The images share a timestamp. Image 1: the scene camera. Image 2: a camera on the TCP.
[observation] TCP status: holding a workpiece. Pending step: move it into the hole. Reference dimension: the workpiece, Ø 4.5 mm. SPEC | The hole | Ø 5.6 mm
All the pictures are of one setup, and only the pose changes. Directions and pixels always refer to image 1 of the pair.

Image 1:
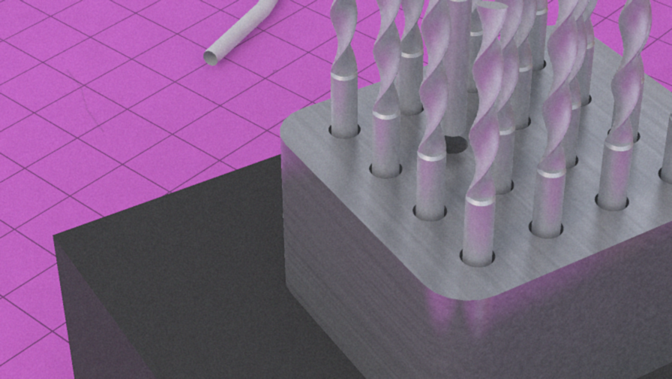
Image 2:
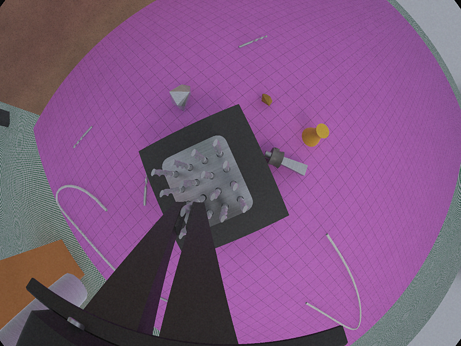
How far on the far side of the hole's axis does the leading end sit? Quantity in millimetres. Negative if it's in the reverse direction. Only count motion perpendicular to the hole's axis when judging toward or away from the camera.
0.0
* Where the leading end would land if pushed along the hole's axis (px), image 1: [451, 144]
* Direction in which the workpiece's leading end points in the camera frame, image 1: [0.01, 0.79, 0.61]

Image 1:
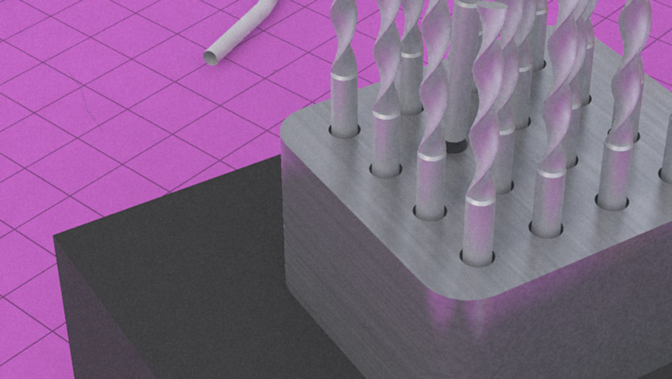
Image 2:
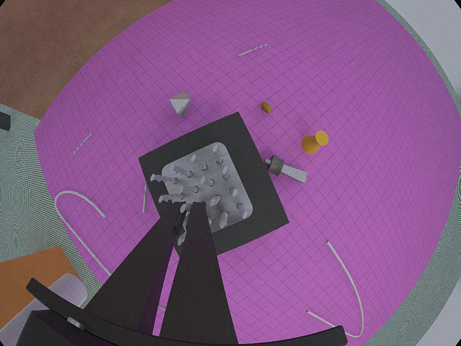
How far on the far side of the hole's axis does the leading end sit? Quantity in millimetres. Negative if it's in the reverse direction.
0.1
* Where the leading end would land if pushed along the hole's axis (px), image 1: [451, 143]
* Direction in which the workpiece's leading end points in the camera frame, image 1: [-0.05, 0.80, 0.60]
